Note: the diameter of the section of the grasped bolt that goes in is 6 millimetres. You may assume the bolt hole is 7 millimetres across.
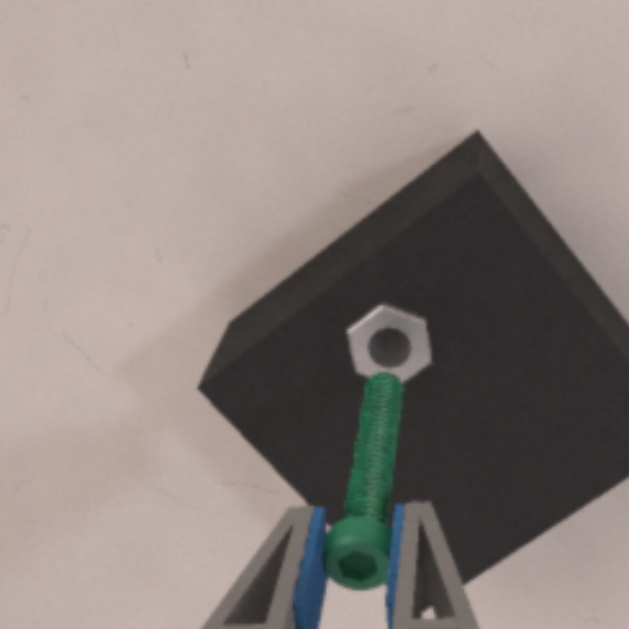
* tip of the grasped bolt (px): [384, 386]
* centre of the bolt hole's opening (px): [389, 348]
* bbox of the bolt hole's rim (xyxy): [367, 327, 411, 368]
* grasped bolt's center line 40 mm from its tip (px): [358, 562]
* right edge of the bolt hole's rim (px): [411, 351]
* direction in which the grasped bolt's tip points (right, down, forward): [0.02, -0.55, 0.83]
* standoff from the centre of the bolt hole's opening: 7.6 mm
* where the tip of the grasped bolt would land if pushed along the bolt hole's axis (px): [387, 366]

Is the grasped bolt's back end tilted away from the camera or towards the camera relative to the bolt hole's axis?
away

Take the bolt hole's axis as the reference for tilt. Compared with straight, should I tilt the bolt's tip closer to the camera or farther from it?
Farther from the camera.

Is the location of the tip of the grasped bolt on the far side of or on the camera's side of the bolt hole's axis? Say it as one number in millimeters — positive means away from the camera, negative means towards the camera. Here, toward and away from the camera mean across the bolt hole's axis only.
+3.3

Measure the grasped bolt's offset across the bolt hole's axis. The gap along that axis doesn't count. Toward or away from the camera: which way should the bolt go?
Toward the camera
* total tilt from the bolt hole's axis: 9°
